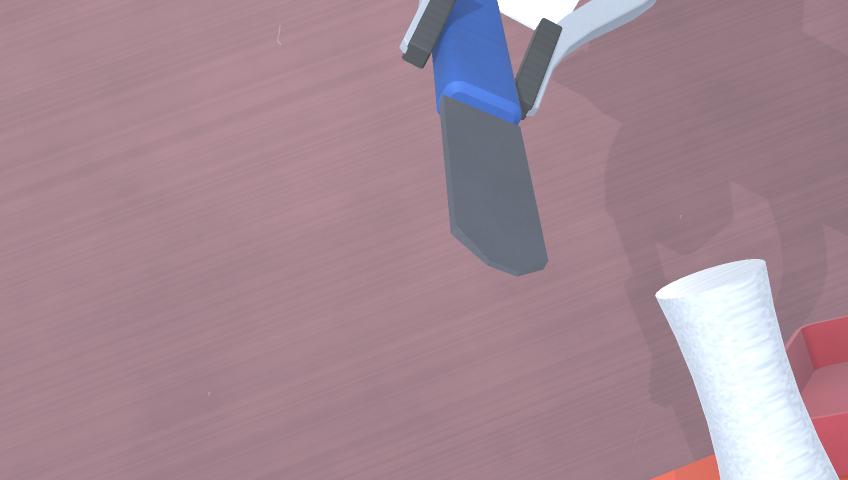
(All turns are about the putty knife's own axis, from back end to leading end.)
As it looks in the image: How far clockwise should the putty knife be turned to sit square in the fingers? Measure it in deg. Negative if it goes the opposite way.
0
